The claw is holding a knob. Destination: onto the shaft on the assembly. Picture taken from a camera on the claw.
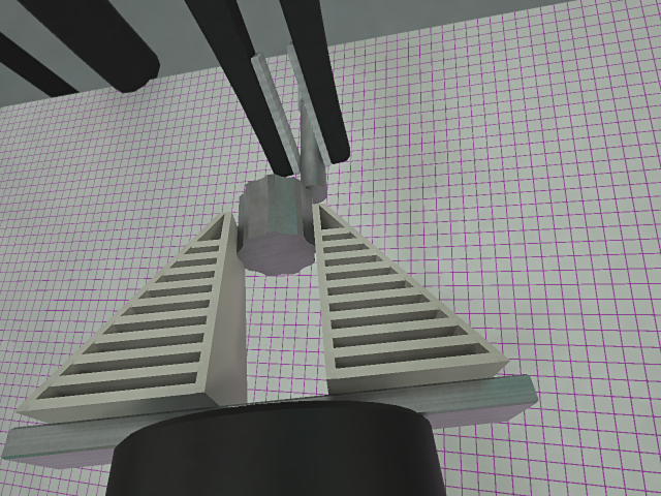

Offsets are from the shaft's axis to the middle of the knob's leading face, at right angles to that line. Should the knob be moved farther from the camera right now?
No
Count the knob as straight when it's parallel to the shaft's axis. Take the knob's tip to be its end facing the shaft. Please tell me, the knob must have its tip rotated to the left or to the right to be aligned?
To the right.
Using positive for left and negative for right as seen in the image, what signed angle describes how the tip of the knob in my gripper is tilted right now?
3°
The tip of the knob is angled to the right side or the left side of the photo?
It is angled to the left side.
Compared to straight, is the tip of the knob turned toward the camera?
Yes
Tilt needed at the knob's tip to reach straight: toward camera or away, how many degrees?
Away, 3°
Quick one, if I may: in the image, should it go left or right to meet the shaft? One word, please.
right
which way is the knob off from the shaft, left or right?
left
